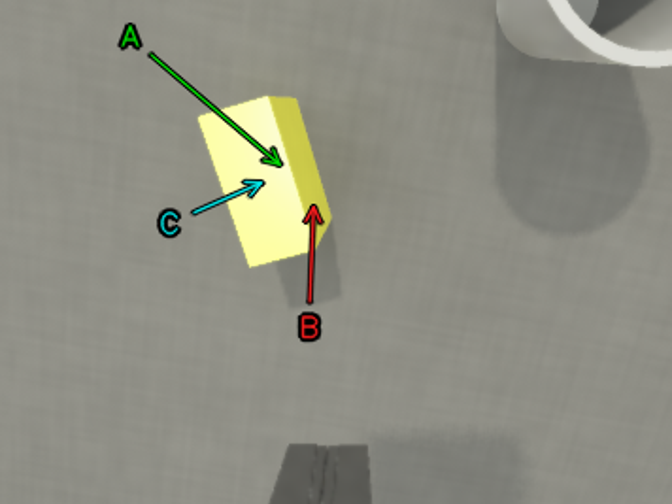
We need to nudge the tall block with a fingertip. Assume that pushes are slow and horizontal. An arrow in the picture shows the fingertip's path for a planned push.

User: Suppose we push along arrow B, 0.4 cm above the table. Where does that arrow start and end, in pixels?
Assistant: From [309, 301] to [313, 206]

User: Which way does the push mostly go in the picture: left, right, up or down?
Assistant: up

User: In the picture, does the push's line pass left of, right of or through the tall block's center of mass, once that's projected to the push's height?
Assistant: Right of it

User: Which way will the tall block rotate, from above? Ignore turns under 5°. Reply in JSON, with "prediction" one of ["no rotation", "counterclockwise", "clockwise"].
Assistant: {"prediction": "counterclockwise"}
